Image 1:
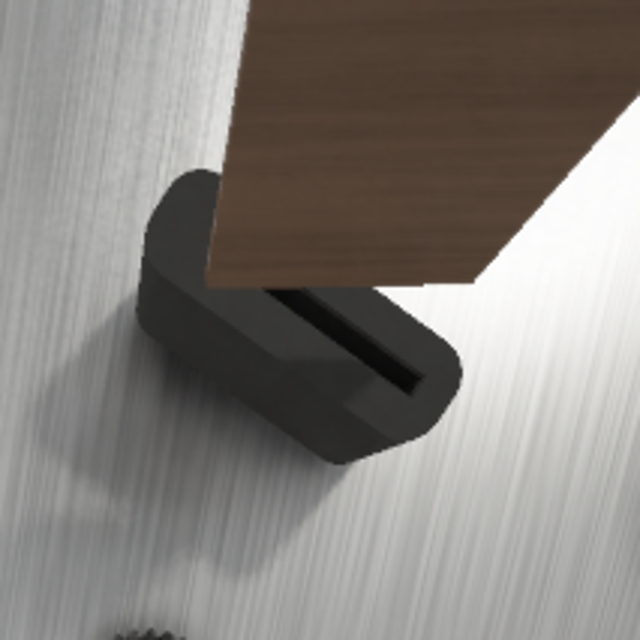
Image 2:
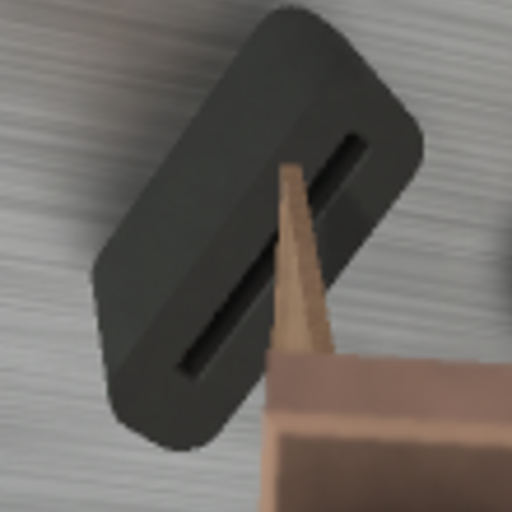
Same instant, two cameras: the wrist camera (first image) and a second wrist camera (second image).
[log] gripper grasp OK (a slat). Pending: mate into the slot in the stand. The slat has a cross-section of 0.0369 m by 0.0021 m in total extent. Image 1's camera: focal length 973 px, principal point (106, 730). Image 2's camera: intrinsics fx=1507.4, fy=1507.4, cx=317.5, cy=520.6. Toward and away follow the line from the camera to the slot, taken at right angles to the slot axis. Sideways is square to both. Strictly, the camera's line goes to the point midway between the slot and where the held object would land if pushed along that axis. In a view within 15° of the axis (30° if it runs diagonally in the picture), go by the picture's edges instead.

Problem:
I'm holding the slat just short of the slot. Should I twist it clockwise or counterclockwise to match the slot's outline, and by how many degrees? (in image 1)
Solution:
Clockwise, 34 degrees.
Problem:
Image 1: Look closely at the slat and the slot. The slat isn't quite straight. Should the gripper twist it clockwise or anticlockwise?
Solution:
clockwise
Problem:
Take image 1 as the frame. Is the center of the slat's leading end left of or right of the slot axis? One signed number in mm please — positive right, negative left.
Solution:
-0.8
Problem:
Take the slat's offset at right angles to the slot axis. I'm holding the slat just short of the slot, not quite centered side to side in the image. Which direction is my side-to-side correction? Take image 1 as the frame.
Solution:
Rightward.
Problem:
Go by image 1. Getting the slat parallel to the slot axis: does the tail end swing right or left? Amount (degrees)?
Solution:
right, 2°
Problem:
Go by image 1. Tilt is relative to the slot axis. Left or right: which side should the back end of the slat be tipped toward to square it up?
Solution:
Right
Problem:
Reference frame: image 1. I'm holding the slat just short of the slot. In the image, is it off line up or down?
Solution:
up
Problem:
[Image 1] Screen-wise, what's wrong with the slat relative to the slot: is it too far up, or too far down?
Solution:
It's too far up on the screen.
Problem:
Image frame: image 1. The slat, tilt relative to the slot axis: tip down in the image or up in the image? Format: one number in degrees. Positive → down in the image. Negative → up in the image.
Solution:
6
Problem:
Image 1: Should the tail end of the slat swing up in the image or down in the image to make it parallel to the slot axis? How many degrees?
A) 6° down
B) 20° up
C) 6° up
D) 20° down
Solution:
A
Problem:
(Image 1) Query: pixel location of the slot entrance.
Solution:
(318, 315)
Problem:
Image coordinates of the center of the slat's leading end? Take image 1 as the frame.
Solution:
(337, 280)
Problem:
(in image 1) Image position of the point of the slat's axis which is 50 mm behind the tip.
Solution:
(450, 61)
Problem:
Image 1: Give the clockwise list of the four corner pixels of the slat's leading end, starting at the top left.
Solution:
(205, 274), (471, 270), (471, 285), (204, 289)
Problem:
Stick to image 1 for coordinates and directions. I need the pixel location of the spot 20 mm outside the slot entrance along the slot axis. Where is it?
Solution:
(350, 280)
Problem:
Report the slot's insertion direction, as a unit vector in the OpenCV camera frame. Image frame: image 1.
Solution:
[0.00, -0.18, 0.98]
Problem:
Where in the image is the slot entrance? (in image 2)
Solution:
(271, 260)
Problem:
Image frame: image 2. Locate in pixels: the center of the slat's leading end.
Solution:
(282, 314)
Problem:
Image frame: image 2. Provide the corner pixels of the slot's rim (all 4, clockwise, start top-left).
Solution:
(351, 132), (371, 146), (197, 380), (177, 368)
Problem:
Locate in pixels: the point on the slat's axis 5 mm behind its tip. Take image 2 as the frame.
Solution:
(284, 332)
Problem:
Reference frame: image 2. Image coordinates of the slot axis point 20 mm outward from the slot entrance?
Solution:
(297, 321)
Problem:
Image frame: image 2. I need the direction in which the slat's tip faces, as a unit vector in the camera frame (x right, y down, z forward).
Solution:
[-0.07, -0.53, 0.84]
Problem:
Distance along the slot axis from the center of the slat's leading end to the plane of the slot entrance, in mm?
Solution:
16.0 mm
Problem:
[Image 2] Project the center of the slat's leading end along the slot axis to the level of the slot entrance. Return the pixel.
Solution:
(262, 266)
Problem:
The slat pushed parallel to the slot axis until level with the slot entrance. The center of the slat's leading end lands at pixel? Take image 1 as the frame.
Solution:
(313, 308)
